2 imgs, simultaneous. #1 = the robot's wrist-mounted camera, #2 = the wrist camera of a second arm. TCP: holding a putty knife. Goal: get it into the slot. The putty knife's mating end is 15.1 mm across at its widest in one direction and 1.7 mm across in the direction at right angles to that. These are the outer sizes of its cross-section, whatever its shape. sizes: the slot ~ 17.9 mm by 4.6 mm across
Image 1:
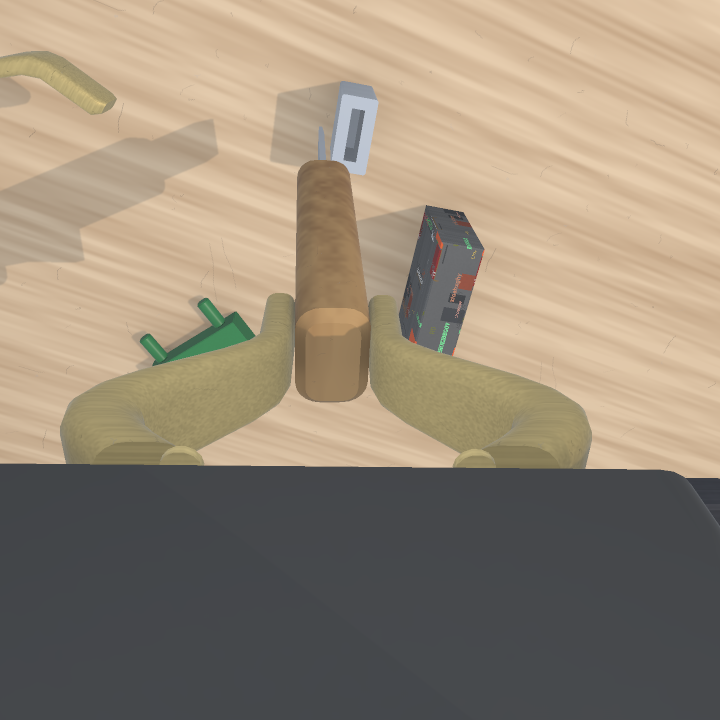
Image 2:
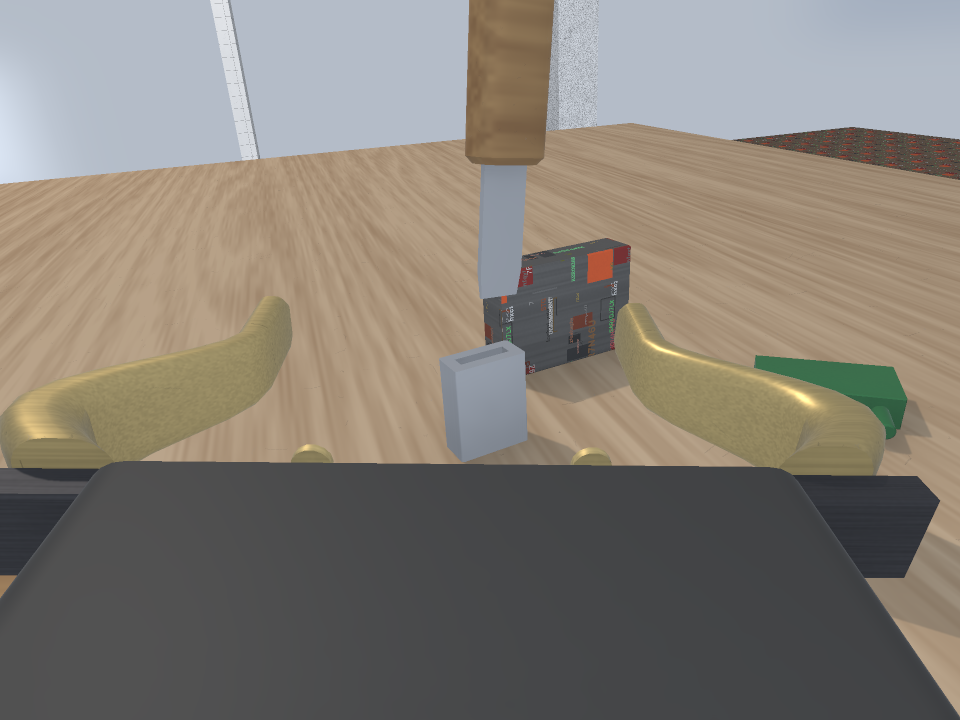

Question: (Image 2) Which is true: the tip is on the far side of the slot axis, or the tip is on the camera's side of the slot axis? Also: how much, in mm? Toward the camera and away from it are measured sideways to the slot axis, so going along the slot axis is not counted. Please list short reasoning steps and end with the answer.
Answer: Tip at (498, 296), slot at (482, 355)
Gap along the axis ≈ 23.9 mm
Pushed straight in, it lands at (501, 367)
Its miss has a component of 13.1 px towards the camera
Scale that way ≈ 1.32 px/mm
Offset = 13.1 / 1.32 = 9.9 mm
=> Camera's side, 9.9 mm
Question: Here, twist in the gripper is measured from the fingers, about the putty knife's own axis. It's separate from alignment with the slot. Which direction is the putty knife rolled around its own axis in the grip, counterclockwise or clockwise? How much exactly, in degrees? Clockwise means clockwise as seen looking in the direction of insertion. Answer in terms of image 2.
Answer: Clockwise, 1°
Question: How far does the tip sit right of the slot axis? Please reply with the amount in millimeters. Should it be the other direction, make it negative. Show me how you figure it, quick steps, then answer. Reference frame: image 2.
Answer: Tip at (498, 296), slot at (482, 355)
Gap along the axis ≈ 23.9 mm
Pushed straight in, it lands at (501, 367)
Its miss has a component of 19.1 px right
Scale that way ≈ 3.1 px/mm
Offset = 19.1 / 3.1 = 6.2 mm
=> 6.2
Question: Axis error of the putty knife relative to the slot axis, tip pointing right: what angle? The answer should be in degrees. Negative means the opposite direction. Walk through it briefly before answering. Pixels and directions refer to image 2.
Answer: Tip at (498, 296)
50 mm back along its center line: (506, 120)
If it were straight, that would be at (490, 121)
The difference has a component of 17.1 px right
At about 3.66 px/mm, that's 17.1 / 3.66 = 4.7 mm
Its back end leans asin(4.7 / 50) = 5° that way, so its tip points left
=> -5
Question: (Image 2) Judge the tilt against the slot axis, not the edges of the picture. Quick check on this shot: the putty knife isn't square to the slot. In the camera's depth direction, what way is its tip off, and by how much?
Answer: Toward the camera, 6°
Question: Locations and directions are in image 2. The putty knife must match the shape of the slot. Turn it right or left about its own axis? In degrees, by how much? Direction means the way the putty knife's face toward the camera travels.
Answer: Left, 8°
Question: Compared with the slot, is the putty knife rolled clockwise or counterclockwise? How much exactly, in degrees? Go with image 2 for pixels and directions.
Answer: Counterclockwise, 8°
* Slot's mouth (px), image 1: (354, 135)
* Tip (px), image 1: (320, 147)
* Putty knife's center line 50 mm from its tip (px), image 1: (324, 215)
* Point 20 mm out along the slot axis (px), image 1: (356, 148)
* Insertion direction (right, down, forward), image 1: [-0.04, -0.48, 0.88]
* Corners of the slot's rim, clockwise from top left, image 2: (454, 359), (502, 346), (509, 351), (460, 364)
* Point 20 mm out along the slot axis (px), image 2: (478, 298)
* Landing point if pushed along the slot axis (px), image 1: (320, 132)
